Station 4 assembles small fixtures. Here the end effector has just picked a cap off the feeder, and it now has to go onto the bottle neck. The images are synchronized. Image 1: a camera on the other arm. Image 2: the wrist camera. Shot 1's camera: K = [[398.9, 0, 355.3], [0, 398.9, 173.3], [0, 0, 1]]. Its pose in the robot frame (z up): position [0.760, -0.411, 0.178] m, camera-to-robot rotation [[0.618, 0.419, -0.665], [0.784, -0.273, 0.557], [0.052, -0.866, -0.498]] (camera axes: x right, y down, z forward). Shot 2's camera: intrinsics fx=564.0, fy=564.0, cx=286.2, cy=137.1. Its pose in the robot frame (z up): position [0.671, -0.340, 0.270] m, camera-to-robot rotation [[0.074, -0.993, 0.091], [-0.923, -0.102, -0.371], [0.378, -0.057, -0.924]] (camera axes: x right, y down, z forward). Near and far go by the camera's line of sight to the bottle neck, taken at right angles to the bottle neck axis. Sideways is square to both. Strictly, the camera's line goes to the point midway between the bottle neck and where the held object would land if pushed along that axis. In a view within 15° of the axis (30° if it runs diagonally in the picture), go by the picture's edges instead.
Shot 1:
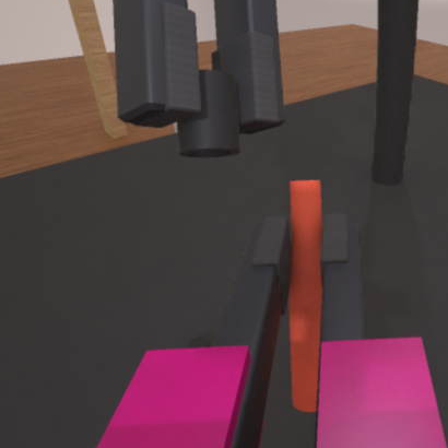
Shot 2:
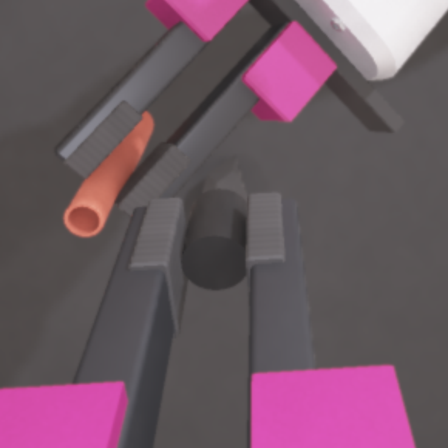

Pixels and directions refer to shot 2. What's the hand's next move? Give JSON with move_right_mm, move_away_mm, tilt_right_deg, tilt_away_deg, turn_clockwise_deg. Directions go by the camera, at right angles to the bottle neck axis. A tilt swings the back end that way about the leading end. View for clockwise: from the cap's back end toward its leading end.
{"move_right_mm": -33.3, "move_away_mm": 18.0, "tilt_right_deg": -1, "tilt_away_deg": -4, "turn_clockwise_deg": 0}
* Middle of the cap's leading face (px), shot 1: (210, 153)
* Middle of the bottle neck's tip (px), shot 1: (305, 180)
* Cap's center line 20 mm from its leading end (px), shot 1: (206, 79)
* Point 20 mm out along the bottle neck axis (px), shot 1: (302, 122)
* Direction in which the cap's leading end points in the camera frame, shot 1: [0.08, 0.99, -0.07]
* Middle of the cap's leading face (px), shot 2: (220, 213)
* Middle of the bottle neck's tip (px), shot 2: (83, 220)
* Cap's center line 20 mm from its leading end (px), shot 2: (215, 263)
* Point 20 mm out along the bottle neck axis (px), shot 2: (61, 263)
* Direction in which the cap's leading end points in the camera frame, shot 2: [-0.05, -0.44, 0.90]
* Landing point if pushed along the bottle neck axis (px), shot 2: (222, 198)
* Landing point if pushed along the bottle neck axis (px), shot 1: (211, 184)
